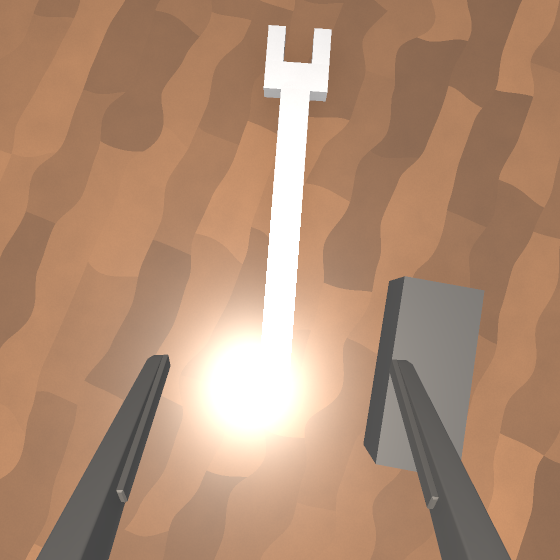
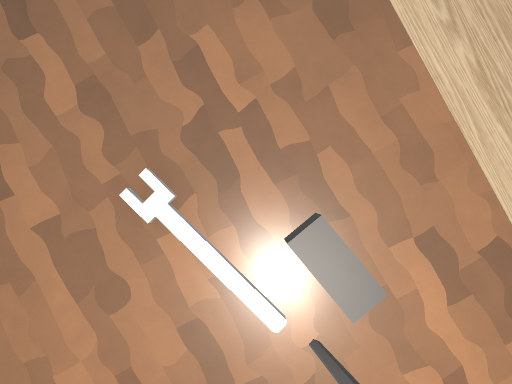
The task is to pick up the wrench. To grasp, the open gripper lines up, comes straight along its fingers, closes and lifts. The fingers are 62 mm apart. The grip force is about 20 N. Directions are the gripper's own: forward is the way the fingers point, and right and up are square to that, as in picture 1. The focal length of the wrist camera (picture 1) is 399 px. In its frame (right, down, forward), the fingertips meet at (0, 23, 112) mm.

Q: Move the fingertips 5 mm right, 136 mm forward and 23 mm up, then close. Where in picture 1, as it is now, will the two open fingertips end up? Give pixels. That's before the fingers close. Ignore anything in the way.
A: (234, 138) and (351, 140)

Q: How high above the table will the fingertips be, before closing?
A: 28 mm

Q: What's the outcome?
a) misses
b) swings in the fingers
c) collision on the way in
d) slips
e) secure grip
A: a

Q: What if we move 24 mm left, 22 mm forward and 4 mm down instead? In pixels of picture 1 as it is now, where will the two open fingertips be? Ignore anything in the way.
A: (114, 318) and (301, 322)

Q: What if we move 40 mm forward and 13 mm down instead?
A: (199, 307) and (362, 310)

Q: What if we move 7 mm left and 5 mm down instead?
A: (147, 371) and (361, 375)

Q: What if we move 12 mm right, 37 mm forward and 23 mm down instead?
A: (232, 331) and (390, 334)

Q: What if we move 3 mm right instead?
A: (180, 359) and (400, 364)

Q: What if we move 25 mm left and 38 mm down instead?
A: (112, 437) and (296, 441)

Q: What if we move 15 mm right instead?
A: (221, 360) and (442, 365)
